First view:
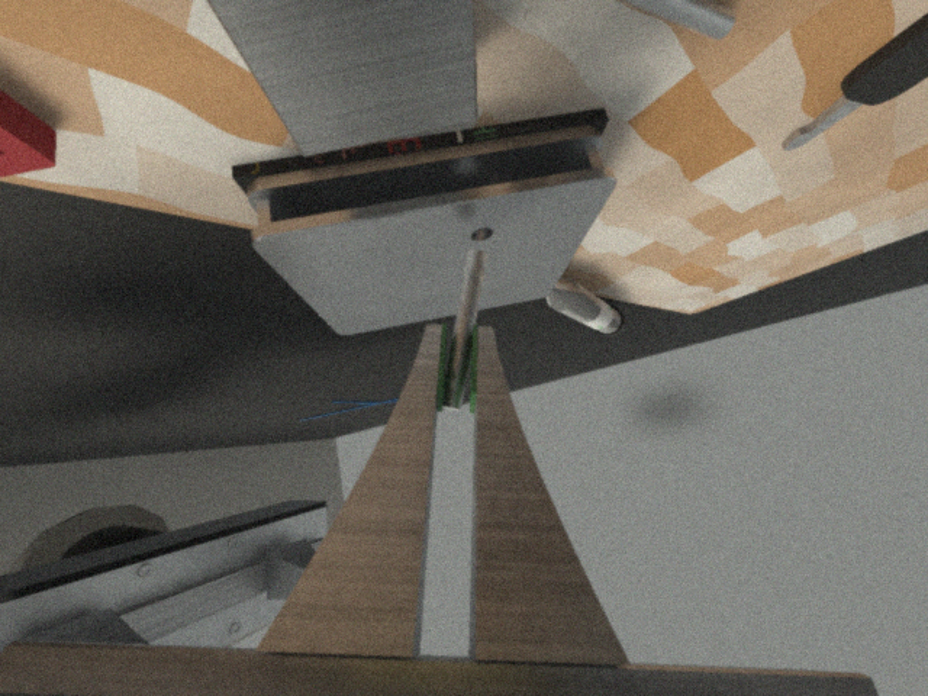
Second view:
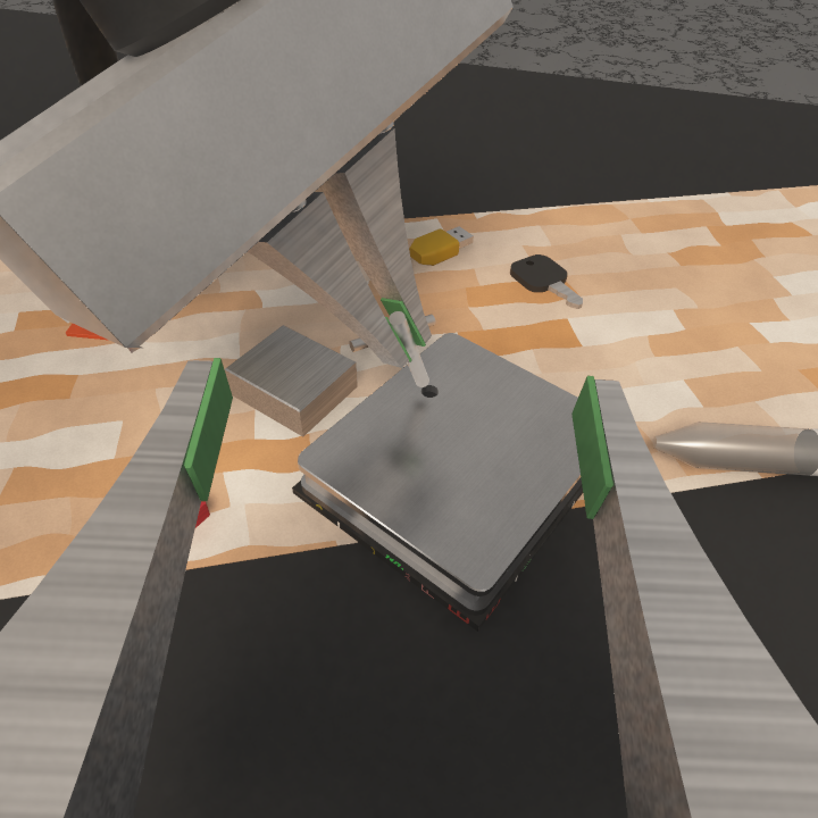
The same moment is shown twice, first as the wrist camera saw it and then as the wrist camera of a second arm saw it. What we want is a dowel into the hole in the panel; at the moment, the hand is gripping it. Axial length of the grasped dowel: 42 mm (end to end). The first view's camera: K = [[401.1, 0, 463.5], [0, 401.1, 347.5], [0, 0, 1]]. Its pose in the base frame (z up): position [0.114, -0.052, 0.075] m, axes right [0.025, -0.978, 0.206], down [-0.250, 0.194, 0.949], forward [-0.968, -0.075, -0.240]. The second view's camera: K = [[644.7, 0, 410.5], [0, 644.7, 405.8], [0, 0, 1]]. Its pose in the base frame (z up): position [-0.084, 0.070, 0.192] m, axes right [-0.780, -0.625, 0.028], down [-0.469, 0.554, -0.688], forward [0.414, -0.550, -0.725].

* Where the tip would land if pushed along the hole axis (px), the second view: [421, 393]
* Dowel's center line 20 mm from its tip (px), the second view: [411, 353]
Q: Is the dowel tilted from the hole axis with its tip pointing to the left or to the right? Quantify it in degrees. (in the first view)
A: Right, 21 degrees
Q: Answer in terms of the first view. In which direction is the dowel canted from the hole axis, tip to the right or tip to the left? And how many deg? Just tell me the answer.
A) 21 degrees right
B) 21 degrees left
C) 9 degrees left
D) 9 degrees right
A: A
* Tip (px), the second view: [422, 381]
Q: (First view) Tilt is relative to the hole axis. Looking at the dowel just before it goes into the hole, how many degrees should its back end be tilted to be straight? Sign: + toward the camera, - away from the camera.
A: -4°
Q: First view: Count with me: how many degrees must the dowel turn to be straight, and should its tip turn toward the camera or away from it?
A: 4 degrees, toward the camera.
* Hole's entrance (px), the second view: [429, 391]
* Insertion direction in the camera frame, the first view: [-0.21, -0.95, 0.24]
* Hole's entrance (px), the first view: [482, 234]
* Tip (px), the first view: [477, 254]
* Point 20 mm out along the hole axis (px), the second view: [432, 351]
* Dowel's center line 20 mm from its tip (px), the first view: [465, 324]
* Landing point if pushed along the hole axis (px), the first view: [472, 233]
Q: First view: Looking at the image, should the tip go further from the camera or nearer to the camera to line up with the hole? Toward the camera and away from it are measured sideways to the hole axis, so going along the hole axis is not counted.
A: Further
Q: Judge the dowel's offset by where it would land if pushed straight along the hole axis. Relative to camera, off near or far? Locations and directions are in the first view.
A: Near
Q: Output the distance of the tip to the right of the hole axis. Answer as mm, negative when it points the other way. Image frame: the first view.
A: -2.5
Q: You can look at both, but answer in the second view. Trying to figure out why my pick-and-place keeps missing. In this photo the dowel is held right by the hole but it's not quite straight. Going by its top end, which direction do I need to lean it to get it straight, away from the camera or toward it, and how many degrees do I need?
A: Away from the camera, 18°
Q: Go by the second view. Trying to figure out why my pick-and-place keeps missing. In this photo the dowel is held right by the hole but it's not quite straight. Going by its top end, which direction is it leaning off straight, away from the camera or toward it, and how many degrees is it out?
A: Toward the camera, 18°
